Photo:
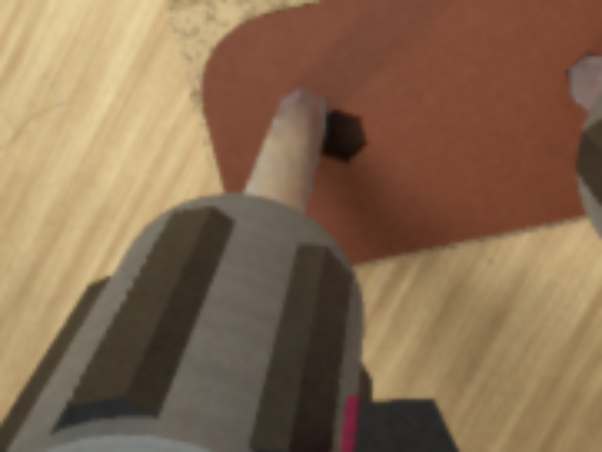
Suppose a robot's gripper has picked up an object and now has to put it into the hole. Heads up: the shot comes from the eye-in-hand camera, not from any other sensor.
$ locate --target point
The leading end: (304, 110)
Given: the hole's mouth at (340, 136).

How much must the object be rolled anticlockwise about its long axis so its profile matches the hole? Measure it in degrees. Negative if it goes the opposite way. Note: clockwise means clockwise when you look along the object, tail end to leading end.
+10

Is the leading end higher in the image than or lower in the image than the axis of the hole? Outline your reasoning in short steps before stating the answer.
Leading end at (304, 110), hole at (340, 136)
Gap along the axis ≈ 0.4 mm
Pushed straight in, it lands at (304, 110)
Its miss has a component of 25.6 px toward the top of the picture
Scale that way ≈ 8.15 px/mm
Offset = 25.6 / 8.15 = 3.1 mm
So: Higher

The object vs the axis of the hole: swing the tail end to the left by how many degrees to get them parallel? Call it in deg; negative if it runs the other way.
-1

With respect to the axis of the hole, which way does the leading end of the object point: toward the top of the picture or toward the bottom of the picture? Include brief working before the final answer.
Leading end at (304, 110)
50 mm back along its center line: (265, 232)
If it were straight, that would be at (269, 177)
The difference has a component of 55.1 px toward the bottom of the picture
At about 10.96 px/mm, that's 55.1 / 10.96 = 5.0 mm
Its tail end leans asin(5.0 / 50) = 6° that way, so its leading end points toward the top of the picture
So: Up

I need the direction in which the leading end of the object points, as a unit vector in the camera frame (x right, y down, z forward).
[0.02, -0.45, 0.90]

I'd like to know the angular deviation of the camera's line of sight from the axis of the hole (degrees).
8°

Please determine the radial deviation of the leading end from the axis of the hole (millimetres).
5.5 mm
